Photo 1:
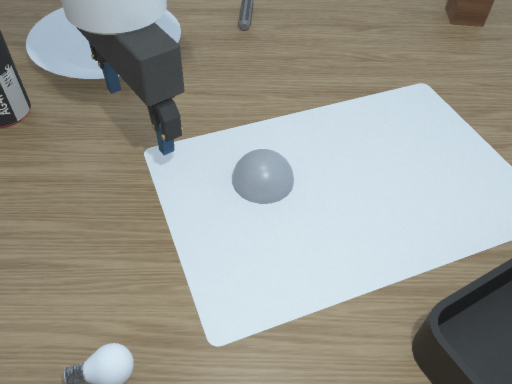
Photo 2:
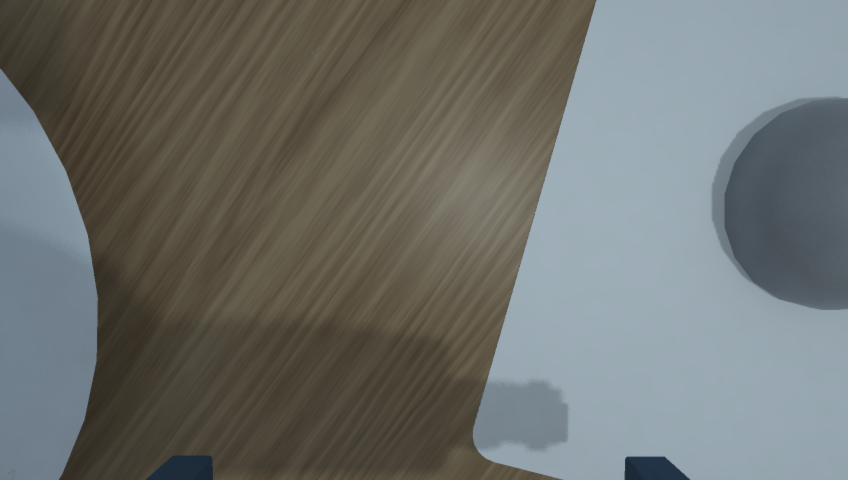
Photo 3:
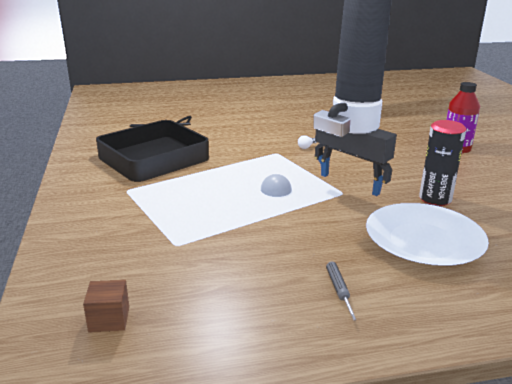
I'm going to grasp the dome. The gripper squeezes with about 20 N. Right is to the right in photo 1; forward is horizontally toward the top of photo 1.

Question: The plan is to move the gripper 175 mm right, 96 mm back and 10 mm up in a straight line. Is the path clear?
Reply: Yes
